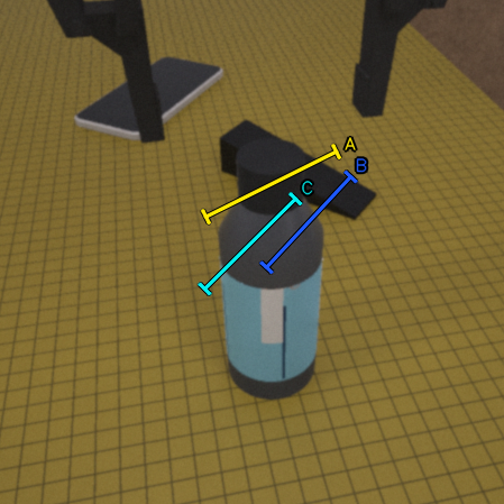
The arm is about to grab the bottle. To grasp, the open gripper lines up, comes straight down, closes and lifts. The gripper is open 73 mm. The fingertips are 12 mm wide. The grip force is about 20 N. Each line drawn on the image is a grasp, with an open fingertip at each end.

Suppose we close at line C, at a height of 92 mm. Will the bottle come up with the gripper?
Yes
